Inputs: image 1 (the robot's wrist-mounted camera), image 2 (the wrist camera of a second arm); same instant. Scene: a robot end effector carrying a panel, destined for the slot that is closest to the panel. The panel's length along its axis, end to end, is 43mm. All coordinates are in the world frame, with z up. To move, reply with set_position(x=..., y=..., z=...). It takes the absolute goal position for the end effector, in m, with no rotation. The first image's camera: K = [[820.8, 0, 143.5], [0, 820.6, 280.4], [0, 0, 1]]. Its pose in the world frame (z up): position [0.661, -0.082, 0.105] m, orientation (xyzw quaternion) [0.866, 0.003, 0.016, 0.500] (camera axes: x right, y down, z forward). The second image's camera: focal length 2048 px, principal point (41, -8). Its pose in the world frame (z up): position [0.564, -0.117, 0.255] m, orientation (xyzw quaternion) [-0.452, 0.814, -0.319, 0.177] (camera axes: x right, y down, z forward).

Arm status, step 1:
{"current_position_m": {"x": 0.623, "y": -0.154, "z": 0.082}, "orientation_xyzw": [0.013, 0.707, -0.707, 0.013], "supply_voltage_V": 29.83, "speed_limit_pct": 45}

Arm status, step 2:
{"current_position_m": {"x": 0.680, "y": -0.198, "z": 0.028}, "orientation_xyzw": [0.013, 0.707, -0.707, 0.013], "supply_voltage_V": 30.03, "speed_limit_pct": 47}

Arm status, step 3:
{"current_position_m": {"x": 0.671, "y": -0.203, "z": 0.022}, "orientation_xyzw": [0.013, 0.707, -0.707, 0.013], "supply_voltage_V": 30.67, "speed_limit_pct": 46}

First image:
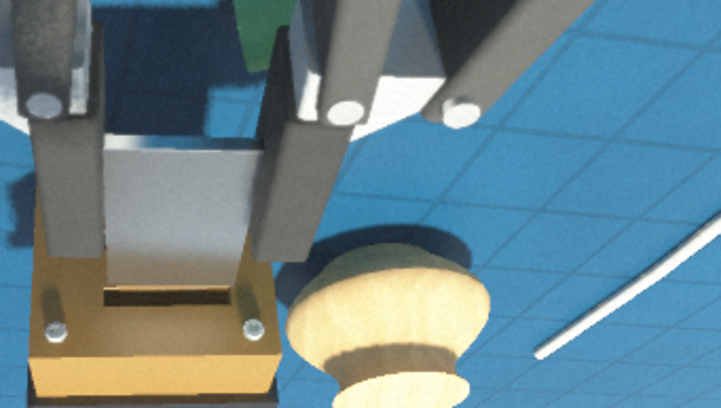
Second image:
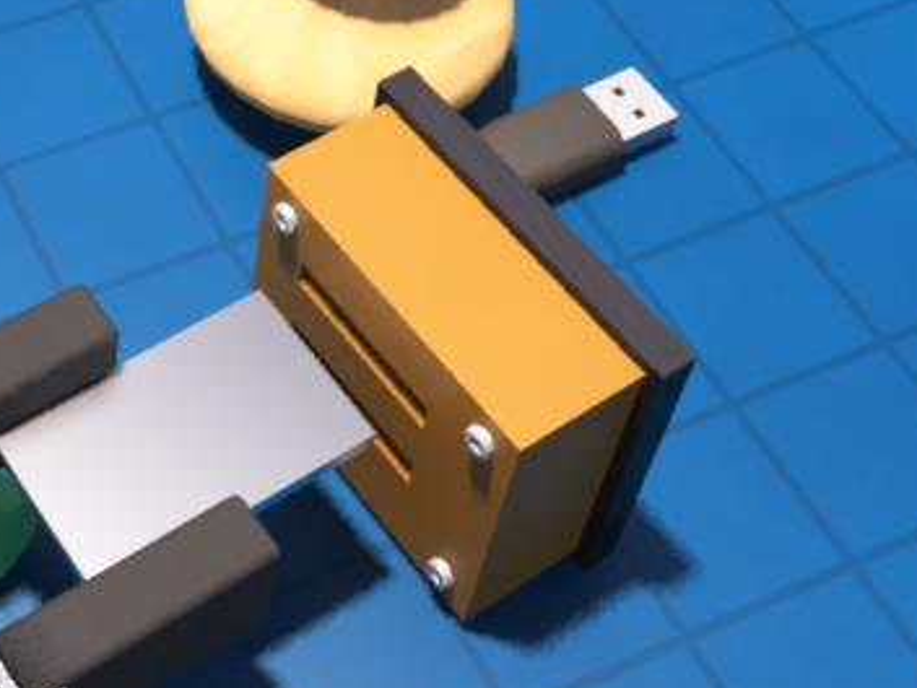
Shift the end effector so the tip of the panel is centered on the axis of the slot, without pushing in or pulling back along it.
set_position(x=0.671, y=-0.203, z=0.022)
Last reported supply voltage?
30.67 V
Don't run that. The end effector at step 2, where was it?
{"x": 0.680, "y": -0.198, "z": 0.028}
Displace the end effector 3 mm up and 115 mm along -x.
set_position(x=0.556, y=-0.203, z=0.025)
